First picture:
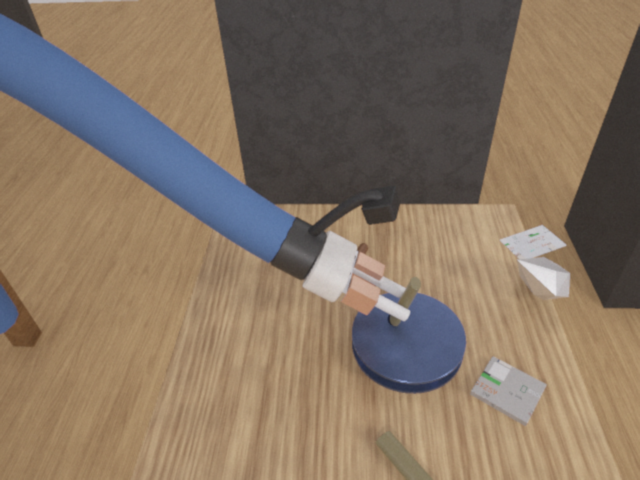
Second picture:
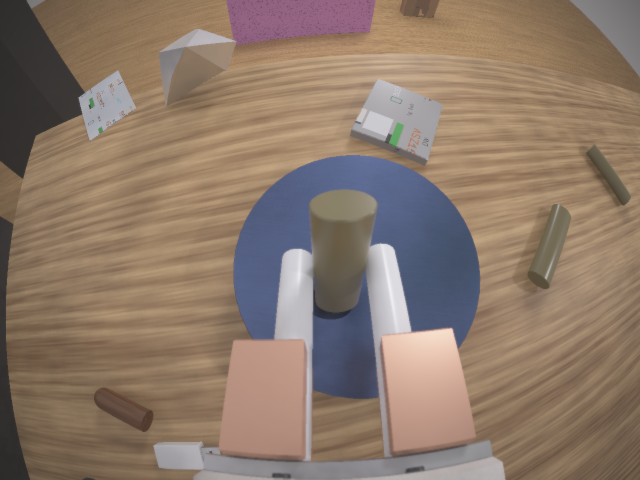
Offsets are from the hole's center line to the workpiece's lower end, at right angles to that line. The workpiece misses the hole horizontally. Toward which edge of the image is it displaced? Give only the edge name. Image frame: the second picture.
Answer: right
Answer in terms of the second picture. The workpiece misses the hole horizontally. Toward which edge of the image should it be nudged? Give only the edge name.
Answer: left
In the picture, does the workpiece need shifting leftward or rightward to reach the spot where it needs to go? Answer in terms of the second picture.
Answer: It needs shifting leftward.
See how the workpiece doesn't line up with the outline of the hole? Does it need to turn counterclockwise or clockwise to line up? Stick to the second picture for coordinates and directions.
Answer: clockwise
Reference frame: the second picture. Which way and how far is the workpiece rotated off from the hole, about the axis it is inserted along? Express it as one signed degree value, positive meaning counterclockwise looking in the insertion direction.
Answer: +10°
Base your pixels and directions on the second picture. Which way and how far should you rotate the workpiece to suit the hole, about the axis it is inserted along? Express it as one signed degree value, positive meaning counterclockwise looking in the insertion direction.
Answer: -10°
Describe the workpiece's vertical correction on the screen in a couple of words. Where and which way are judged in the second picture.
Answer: Move it down
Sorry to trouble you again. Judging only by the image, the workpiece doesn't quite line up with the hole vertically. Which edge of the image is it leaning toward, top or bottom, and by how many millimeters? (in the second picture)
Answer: Top, 1 mm
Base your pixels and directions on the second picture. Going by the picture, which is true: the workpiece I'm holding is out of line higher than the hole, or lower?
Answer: higher
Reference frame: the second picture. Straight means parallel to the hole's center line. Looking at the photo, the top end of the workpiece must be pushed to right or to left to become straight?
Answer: right
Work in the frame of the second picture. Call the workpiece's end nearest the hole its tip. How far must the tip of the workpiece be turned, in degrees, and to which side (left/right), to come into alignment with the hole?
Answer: 3 degrees, left
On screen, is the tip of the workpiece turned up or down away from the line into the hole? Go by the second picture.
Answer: down
